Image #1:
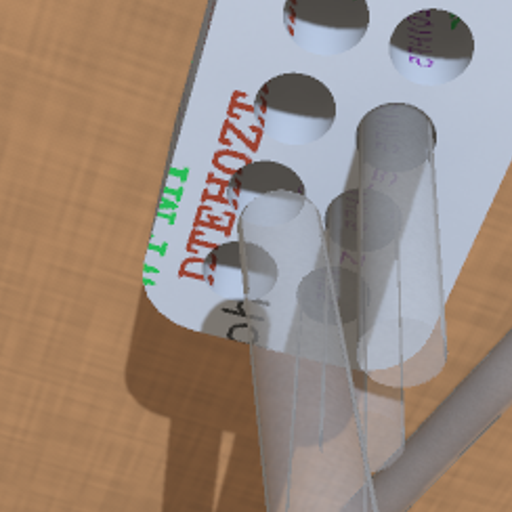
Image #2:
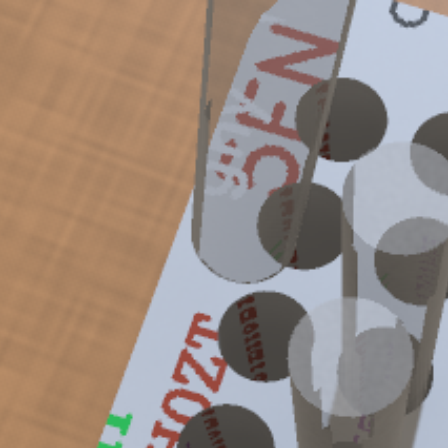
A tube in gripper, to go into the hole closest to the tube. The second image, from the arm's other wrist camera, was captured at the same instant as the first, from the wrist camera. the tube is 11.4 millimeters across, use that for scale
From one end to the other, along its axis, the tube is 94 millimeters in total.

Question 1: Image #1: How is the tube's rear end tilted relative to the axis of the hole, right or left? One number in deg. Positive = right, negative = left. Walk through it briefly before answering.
Leading end at (279, 222)
50 mm back along its center line: (317, 481)
If it were straight, that would be at (254, 491)
The difference has a component of 62.2 px right
At about 9.44 px/mm, that's 62.2 / 9.44 = 6.6 mm
Its rear end leans asin(6.6 / 50) = 8° that way, so its leading end points left
Answer: 8
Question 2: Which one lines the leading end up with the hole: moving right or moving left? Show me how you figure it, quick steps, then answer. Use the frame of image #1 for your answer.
Leading end at (279, 222), hole at (294, 109)
Gap along the axis ≈ 30.5 mm
Pushed straight in, it lands at (289, 108)
Its miss has a component of 5.3 px left
Scale that way ≈ 6.56 px/mm
Offset = 5.3 / 6.56 = 0.8 mm
Answer: Right
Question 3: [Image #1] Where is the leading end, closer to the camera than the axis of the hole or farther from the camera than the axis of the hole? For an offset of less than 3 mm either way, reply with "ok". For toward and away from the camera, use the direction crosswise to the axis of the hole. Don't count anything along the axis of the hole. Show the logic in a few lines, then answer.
Image #1: leading end at (279, 222), hole at (294, 109)
Image #2: leading end at (243, 238), hole at (265, 336)
Let g be the gap along the axis, d the offset away from image #1's camera, and s the offset to the right in image #1
s ≈ -0.8 mm
In image #1 it looks 15.3 mm out along the axis: 0.5 g + 0.86 d = 15.3
In image #2 it looks 10.8 mm out along the axis: 0.34 g - 0.91 d - 0.24 s = 10.8
Solving: g = 30.8 mm, d = -0.1 mm
Answer: ok
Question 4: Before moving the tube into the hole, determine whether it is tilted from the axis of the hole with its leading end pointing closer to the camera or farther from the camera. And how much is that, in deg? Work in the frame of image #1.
2° farther
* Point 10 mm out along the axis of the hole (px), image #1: (291, 143)
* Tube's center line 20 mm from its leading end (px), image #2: (257, 147)
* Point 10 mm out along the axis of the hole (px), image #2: (261, 308)
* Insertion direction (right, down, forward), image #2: [-0.04, 0.22, 0.97]
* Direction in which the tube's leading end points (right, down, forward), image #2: [-0.17, 0.24, 0.96]
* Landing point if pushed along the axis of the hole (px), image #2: (259, 334)
